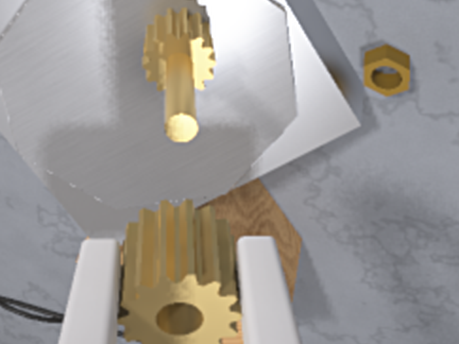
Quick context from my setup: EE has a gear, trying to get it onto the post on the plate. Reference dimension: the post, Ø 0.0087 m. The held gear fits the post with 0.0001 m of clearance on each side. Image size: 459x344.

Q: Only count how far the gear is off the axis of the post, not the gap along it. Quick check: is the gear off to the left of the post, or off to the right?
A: It's off to the left.
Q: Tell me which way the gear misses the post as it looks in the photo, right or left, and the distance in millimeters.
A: Left, 1.1 millimeters
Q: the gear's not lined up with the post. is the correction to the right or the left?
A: to the right
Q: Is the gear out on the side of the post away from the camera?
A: No
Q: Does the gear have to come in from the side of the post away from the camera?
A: No
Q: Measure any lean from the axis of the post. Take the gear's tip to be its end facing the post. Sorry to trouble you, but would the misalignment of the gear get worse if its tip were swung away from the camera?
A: No
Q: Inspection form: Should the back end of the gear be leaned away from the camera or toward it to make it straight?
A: The back end should be leaned 4° toward the camera.
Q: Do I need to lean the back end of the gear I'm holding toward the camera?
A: Yes.
